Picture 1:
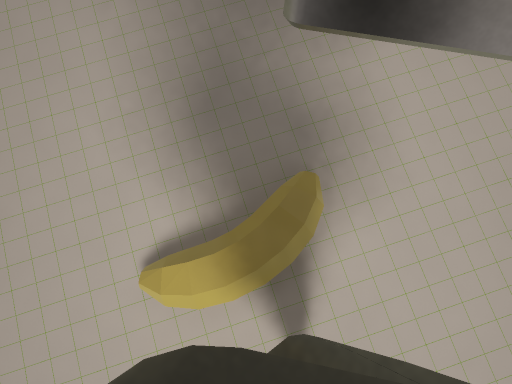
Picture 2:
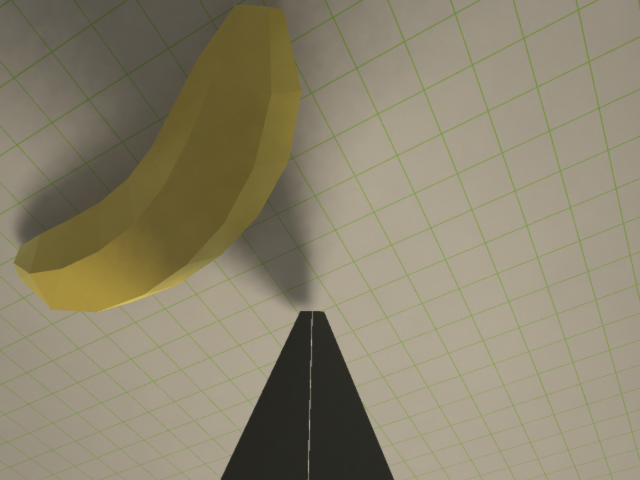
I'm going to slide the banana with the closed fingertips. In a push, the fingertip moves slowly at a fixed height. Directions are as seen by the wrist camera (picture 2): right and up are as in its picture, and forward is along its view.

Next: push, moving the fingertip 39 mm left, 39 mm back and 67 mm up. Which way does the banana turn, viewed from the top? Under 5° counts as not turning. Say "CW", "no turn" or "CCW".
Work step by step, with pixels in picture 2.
The push goes from (311, 330) to (126, 51).
In picture 2, it goes mostly up.
The center of mass is at (164, 206).
The push's line passes right of the center of mass.
Pushing up, right of the center of mass, turns it counterclockwise.
Answer: CCW

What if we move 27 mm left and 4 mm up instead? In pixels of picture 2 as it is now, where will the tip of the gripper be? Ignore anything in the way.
(221, 318)
